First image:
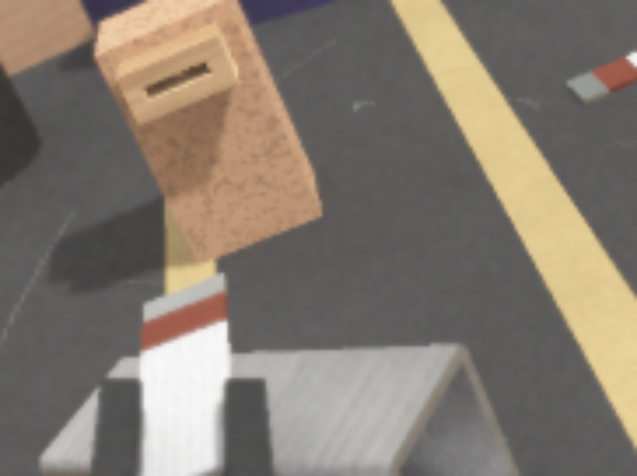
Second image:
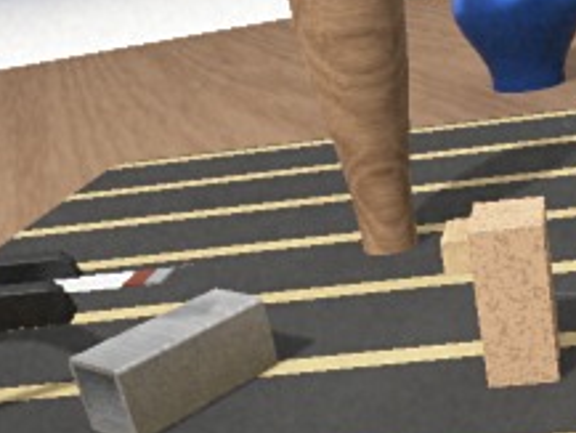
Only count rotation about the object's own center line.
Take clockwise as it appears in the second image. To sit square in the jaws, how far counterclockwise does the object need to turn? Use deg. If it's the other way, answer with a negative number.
24
